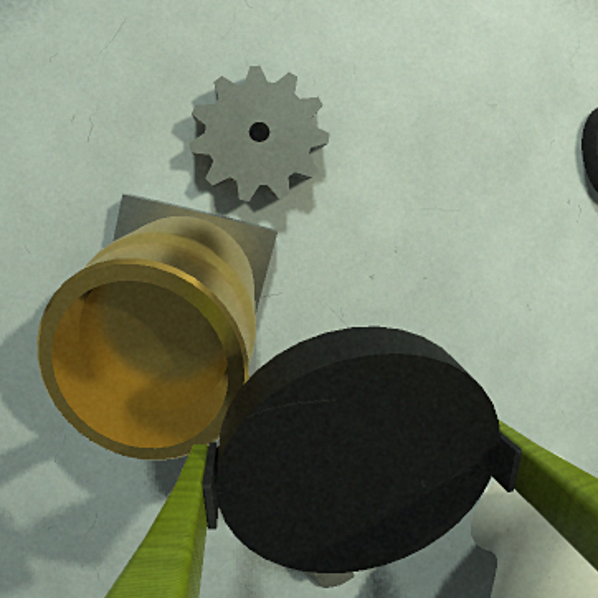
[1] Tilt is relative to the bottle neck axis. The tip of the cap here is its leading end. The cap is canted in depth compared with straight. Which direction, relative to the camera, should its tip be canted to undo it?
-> Away from the camera

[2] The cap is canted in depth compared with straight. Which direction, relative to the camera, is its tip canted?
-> Toward the camera

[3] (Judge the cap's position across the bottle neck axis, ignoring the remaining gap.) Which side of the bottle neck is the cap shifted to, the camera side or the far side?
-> The far side, 8 mm.

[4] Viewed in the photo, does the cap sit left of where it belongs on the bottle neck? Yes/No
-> No

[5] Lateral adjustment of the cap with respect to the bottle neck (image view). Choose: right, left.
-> Left
